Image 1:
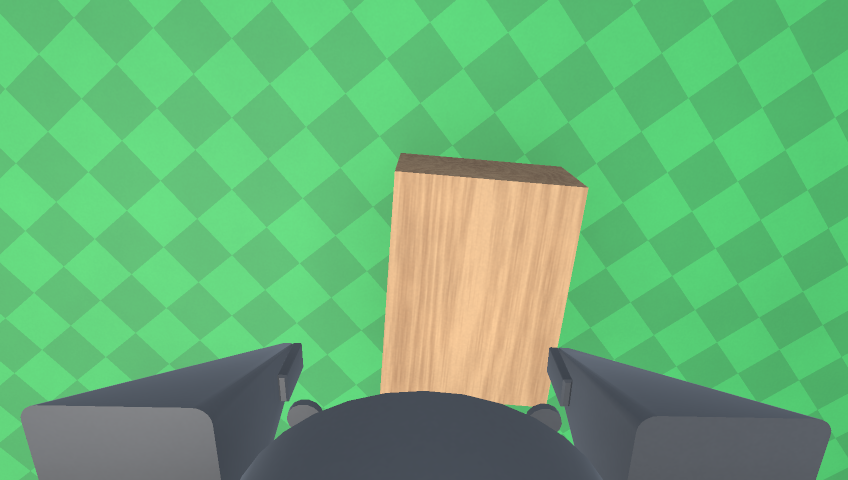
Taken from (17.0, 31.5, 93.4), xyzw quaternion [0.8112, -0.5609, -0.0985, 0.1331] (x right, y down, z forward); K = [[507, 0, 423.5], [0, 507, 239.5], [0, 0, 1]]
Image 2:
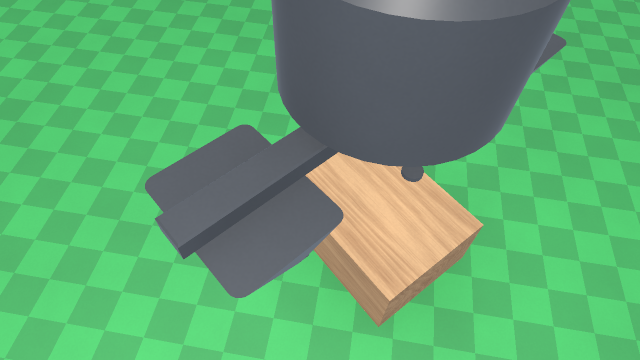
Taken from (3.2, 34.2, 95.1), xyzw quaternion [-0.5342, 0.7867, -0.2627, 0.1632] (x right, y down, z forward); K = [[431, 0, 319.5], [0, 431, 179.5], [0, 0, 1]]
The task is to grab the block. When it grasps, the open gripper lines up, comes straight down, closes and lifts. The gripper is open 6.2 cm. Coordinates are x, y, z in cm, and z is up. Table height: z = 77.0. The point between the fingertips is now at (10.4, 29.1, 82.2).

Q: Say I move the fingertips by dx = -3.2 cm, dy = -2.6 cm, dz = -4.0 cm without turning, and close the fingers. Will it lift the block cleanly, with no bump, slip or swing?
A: No

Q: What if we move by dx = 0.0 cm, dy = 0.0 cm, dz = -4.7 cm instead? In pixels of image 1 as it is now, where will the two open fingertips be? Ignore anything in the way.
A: (335, 279) and (517, 282)

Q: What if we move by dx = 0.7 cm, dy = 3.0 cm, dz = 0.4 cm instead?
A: (186, 299) and (449, 303)
